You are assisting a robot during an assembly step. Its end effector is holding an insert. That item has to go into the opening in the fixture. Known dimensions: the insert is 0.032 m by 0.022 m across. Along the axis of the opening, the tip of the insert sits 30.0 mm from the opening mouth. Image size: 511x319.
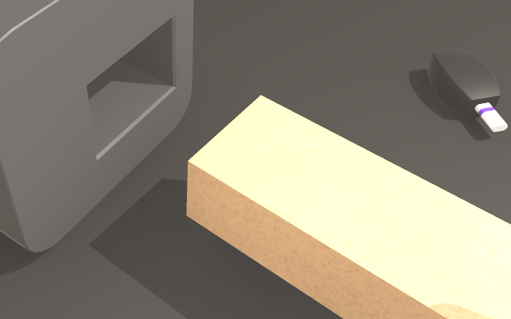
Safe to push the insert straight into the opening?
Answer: Not yet. Swing the insert's back end 3 deg up in the image and 2 deg away from the camera, pivoting on its tip. Move the insert 6.0 mm up in the image and 6.9 mm towards the camera. Then push it straight in.
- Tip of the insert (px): [223, 154]
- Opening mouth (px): [136, 86]
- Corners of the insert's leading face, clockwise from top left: [187, 160], [260, 95], [253, 149], [186, 215]
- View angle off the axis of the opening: 61 deg
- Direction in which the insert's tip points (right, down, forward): [-0.78, -0.45, 0.44]
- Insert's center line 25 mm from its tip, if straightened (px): [305, 196]
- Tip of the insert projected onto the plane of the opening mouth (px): [137, 110]
